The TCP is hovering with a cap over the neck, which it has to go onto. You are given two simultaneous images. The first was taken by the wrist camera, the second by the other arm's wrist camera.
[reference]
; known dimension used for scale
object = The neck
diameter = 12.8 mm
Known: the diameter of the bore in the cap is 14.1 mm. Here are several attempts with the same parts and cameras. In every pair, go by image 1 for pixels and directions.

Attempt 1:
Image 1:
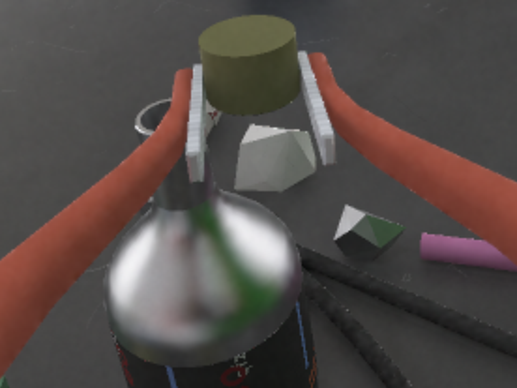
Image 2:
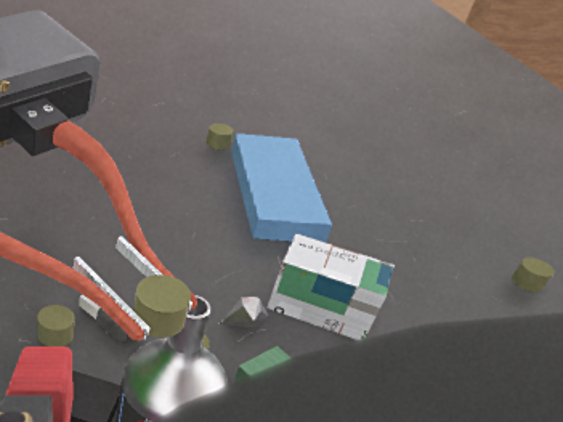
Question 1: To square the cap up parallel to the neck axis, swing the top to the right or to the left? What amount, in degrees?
Left, 2 degrees
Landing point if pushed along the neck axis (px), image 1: (255, 102)

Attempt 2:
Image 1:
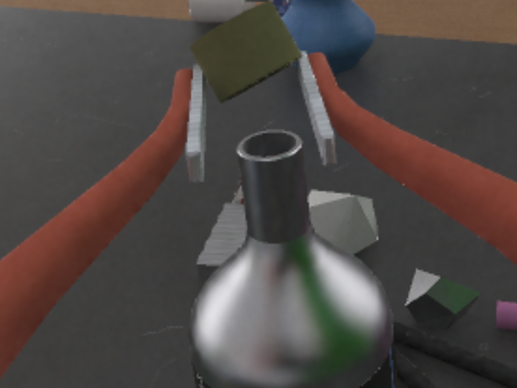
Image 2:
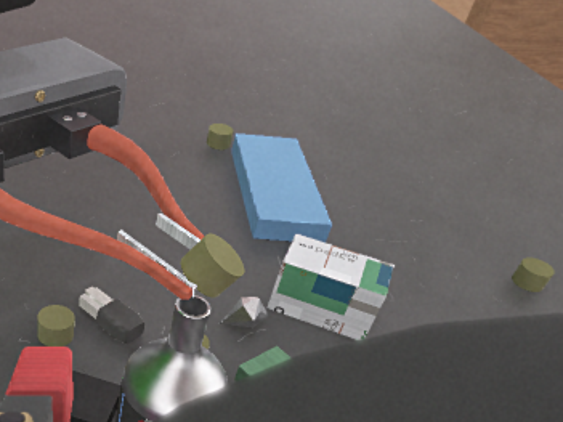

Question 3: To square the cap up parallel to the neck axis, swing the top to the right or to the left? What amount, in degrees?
Right, 23 degrees
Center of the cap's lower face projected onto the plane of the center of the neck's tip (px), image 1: (269, 143)

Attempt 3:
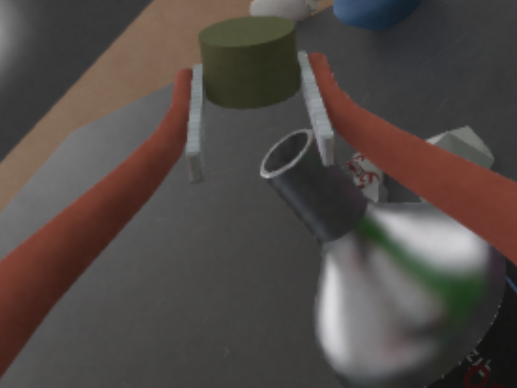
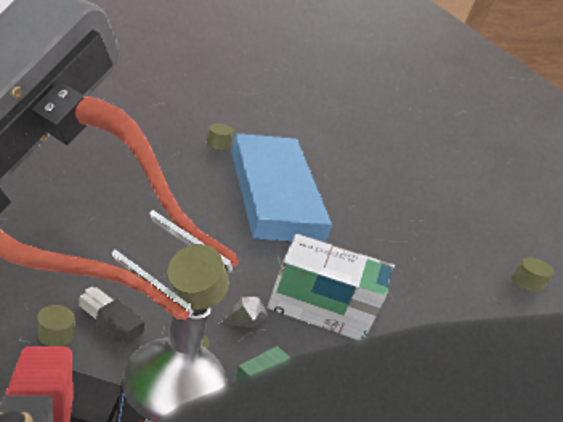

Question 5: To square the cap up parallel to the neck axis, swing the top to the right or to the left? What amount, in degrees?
Left, 30 degrees
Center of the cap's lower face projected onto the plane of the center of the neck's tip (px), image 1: (293, 137)
